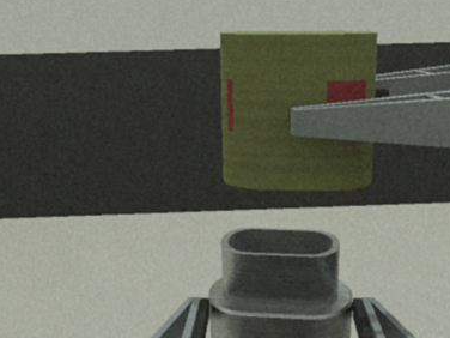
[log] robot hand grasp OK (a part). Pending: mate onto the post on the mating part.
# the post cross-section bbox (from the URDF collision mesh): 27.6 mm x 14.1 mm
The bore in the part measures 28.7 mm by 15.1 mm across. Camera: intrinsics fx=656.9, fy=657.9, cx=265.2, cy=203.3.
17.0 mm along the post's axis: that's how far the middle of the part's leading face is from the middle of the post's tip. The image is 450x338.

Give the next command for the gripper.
Swing the part's tail end 7° nearer to the camera, pivoting on its leading end. Shift the part 4 mm to the left and 5 mm further from the camera. Then guide it straight on.
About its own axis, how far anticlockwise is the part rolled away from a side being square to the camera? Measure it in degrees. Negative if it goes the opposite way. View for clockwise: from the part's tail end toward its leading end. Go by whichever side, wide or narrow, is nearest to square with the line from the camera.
-3
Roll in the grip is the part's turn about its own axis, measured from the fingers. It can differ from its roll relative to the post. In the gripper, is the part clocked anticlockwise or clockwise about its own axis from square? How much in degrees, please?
clockwise, 17°
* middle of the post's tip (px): (280, 241)
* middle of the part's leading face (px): (296, 179)
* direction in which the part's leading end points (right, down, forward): [0.01, 0.96, 0.28]
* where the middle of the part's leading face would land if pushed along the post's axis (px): (296, 250)
